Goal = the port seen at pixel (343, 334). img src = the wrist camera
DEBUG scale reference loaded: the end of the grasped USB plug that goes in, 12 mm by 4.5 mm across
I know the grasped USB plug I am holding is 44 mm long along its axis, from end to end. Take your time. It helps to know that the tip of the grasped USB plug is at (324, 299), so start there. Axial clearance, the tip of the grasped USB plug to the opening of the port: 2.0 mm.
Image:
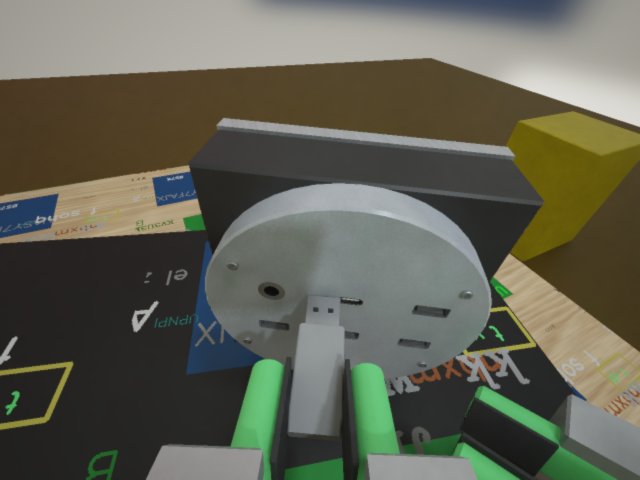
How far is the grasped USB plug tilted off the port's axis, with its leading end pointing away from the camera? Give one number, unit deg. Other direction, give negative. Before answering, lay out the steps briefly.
If it were straight, the grasped USB plug would be seen about 53° from end-on
It's seen about 60° from end-on
Its back end leans 60 - 53 = 7° away from the camera, so its leading end points toward the camera
So: -7
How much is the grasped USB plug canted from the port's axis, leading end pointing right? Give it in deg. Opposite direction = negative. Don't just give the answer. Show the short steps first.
Leading end at (324, 299)
30 mm back along its center line: (317, 384)
If it were straight, that would be at (314, 380)
The difference has a component of 3.7 px right
At about 3.29 px/mm, that's 3.7 / 3.29 = 1.1 mm
Its back end leans asin(1.1 / 30) = 2° that way, so its leading end points left
So: -2
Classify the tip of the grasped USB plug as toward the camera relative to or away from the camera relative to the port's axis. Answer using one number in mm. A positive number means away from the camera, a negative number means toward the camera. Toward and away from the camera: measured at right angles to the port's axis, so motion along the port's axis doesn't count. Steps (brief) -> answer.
Leading end at (324, 299), port at (343, 334)
Gap along the axis ≈ 2.0 mm
Pushed straight in, it lands at (324, 294)
Its miss has a component of 37.1 px toward the camera
Scale that way ≈ 1.41 px/mm
Offset = 37.1 / 1.41 = 26.3 mm
So: -26.3
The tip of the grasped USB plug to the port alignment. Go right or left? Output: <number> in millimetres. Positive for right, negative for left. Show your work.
Leading end at (324, 299), port at (343, 334)
Gap along the axis ≈ 2.0 mm
Pushed straight in, it lands at (324, 294)
Its miss has a component of 21.9 px left
Scale that way ≈ 2.46 px/mm
Offset = 21.9 / 2.46 = 8.9 mm
So: 8.9
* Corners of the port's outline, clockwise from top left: (329, 329), (358, 333), (357, 339), (328, 335)
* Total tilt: 7 deg
